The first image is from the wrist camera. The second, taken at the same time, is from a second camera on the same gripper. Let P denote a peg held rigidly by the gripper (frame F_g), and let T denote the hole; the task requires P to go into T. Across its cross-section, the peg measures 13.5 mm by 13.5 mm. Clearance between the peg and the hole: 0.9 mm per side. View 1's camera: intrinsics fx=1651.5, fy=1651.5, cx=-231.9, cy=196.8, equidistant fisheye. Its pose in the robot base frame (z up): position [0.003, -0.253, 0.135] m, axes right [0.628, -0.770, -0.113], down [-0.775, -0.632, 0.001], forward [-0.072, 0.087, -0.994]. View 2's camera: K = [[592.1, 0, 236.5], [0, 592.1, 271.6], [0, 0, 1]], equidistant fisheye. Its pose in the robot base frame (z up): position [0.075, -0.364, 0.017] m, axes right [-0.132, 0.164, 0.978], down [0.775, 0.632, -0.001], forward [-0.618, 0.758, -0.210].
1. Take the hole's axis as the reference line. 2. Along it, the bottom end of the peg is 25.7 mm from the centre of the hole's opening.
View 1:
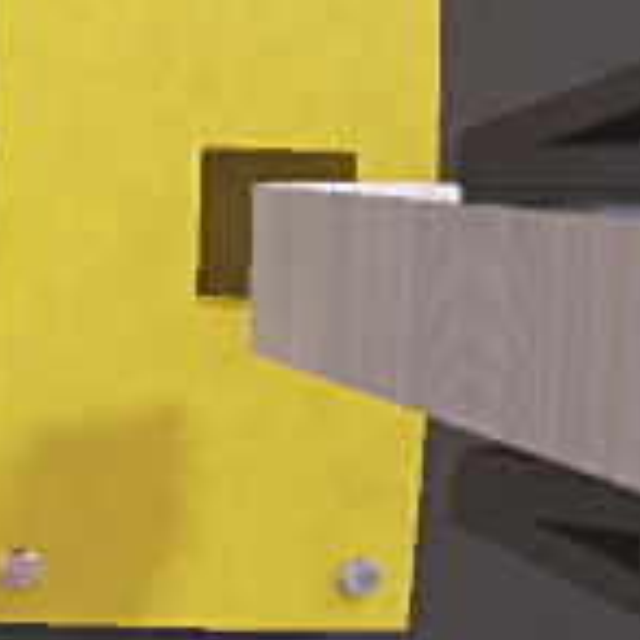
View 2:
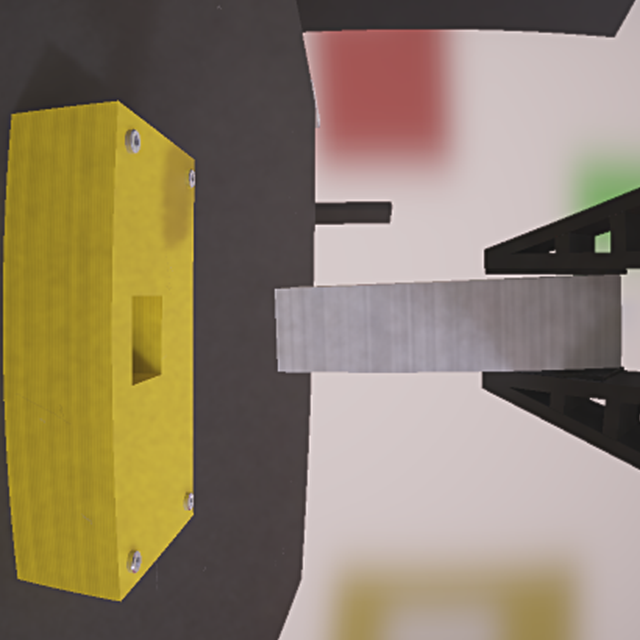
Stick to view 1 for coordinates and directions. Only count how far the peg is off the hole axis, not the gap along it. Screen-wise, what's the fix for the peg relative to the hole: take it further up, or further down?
Take it further up on the screen.
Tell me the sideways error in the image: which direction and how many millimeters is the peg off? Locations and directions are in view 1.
Left, 1 mm
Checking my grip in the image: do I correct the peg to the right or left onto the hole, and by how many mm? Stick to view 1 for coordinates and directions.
Right, 1 mm
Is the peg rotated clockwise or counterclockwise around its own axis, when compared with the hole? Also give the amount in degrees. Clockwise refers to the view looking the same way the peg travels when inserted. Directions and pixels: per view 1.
Counterclockwise, 2.1°
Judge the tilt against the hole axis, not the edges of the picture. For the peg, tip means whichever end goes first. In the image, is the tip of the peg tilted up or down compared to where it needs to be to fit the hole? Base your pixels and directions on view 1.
up
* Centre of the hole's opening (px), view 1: [277, 229]
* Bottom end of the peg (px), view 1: [327, 266]
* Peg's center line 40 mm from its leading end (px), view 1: [610, 323]
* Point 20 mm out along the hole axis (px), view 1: [322, 234]
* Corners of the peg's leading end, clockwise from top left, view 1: [252, 182], [402, 181], [398, 347], [249, 352]
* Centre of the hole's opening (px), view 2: [147, 337]
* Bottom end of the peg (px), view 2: [290, 326]
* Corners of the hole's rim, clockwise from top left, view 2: [131, 295], [162, 295], [161, 374], [132, 385]
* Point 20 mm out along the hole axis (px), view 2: [256, 340]
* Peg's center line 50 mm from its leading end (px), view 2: [589, 318]
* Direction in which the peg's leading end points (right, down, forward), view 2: [-0.91, 0.04, 0.41]
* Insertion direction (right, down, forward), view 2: [-0.98, 0.00, 0.21]
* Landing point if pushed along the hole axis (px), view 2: [149, 323]
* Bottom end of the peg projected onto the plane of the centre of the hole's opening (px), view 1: [268, 255]
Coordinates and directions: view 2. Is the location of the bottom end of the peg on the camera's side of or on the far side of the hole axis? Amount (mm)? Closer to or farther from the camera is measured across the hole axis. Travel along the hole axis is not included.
Far side, 1 mm
